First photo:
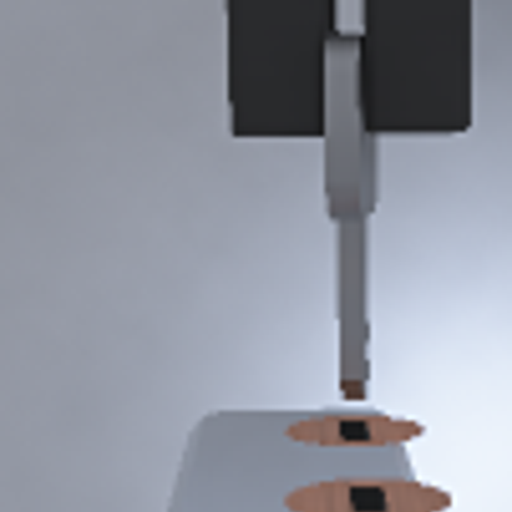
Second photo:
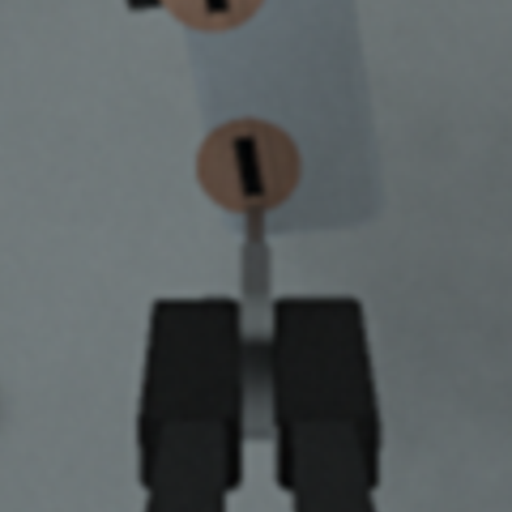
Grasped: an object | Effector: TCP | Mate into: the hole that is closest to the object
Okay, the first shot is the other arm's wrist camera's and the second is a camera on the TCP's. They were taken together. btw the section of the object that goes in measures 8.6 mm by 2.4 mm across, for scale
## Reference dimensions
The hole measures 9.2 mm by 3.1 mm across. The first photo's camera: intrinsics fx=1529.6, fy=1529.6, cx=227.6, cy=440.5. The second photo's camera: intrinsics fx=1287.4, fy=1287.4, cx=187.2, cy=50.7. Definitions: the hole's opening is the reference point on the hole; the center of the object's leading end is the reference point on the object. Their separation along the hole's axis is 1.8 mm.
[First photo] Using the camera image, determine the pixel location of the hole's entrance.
(354, 430)
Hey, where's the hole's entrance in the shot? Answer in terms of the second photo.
(248, 166)
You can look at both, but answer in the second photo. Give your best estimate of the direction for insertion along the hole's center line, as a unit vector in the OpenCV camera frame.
[0.04, -0.34, 0.94]
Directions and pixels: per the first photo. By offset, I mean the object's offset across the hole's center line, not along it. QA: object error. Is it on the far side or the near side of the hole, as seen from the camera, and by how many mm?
Far side, 7.8 mm
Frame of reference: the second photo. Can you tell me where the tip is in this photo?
(255, 223)
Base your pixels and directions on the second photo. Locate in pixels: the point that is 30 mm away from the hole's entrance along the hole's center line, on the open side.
(249, 277)
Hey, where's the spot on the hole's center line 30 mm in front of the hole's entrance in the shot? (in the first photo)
(351, 137)
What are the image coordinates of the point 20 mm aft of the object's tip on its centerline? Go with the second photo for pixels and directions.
(256, 298)
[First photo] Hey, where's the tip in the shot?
(355, 398)
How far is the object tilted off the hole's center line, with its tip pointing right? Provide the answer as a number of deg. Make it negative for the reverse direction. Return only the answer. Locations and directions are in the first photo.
0
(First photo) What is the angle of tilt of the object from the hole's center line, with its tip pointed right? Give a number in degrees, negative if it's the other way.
0
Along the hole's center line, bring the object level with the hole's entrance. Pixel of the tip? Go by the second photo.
(254, 217)
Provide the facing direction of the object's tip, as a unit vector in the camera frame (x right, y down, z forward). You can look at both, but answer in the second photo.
[0.04, -0.34, 0.94]
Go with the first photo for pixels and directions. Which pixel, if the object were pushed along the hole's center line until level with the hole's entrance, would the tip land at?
(355, 414)
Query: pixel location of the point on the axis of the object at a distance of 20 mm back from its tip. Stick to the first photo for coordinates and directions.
(353, 214)
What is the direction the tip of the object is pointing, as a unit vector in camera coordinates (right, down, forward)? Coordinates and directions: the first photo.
[0.03, 0.97, 0.23]
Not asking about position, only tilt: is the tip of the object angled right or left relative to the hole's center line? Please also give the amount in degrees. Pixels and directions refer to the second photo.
0°
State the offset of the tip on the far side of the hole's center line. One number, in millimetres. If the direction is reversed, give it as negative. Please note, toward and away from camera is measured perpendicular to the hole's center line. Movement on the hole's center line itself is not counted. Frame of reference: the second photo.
7.7
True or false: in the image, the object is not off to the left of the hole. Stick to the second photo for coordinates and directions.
True
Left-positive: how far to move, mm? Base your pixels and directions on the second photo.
0.8 mm
